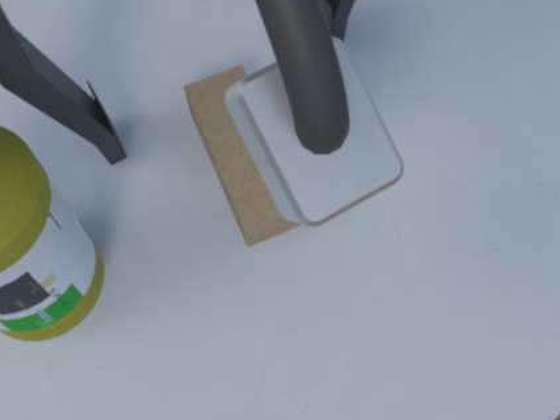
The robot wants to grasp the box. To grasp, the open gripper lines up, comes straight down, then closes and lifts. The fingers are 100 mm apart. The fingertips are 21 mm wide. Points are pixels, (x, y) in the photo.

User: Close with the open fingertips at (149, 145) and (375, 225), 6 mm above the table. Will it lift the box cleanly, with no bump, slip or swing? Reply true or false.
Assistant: true
